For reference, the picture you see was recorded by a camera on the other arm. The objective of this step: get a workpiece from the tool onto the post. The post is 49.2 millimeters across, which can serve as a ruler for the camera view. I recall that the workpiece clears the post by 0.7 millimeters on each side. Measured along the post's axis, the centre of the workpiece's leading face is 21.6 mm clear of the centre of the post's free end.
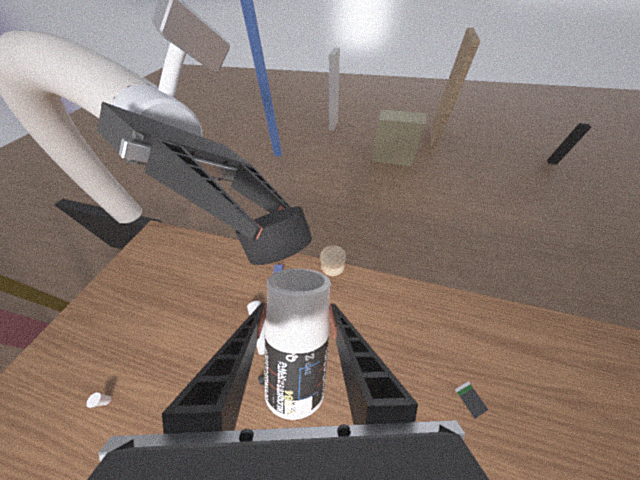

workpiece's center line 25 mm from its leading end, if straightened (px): (281, 217)

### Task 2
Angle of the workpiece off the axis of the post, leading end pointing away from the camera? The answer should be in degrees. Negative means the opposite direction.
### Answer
4

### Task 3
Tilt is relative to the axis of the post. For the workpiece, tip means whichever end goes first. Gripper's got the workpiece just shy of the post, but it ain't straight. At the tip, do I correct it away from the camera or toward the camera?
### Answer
Toward
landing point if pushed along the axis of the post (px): (280, 273)
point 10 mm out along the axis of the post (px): (299, 267)
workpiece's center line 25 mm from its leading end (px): (269, 219)

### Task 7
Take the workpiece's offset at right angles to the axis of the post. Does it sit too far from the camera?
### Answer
Yes.

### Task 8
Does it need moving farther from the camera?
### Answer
No.

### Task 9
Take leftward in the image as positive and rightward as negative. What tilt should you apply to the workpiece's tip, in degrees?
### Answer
21°

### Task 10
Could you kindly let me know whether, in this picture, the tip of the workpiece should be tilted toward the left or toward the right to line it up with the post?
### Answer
The tip should be tilted toward the left.
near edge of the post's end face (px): (300, 293)
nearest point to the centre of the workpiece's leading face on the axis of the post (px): (300, 253)
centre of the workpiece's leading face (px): (281, 248)
